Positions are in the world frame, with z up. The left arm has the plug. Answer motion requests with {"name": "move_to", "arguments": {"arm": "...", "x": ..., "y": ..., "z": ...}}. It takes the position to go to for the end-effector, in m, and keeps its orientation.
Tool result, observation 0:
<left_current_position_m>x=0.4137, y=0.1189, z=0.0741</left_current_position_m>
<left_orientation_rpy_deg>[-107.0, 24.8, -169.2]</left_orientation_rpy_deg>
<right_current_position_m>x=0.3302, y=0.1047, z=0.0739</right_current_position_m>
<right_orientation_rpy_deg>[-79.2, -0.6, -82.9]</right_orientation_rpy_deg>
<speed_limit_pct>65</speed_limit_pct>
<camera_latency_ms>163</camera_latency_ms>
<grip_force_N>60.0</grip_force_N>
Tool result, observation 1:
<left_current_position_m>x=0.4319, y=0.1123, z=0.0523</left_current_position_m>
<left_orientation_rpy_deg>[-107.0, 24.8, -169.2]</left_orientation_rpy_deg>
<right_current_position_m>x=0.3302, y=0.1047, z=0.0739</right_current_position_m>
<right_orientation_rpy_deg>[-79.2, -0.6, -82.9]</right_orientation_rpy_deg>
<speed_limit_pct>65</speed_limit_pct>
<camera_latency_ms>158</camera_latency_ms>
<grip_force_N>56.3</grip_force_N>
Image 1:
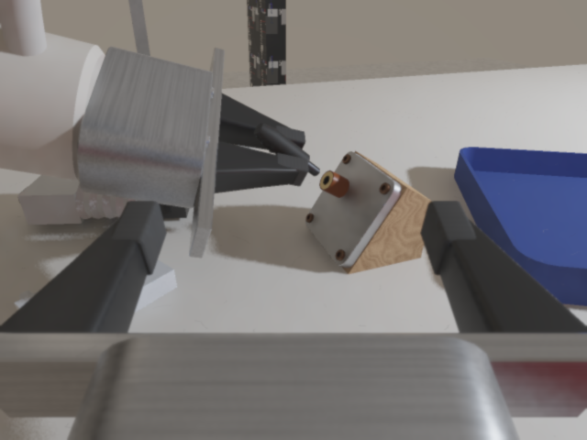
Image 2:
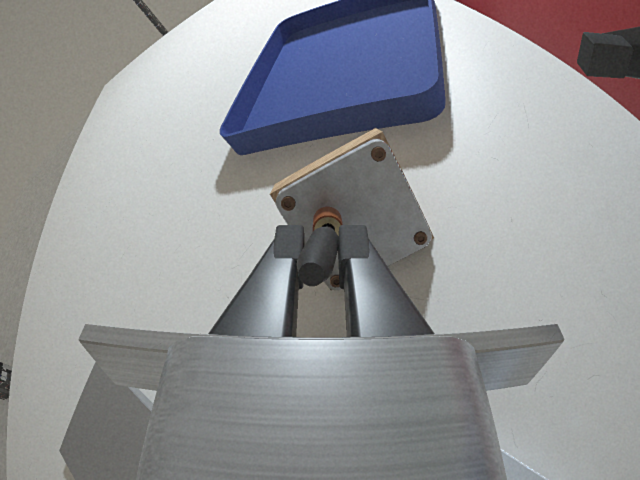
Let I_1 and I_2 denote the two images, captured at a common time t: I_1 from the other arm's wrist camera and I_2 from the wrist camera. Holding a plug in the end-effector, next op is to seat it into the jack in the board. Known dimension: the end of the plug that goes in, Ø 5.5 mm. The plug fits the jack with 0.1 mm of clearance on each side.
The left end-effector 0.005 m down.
{"name": "move_to", "arguments": {"arm": "left", "x": 0.4319, "y": 0.1123, "z": 0.0473}}

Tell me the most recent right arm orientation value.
[-79.2, -0.6, -82.9]
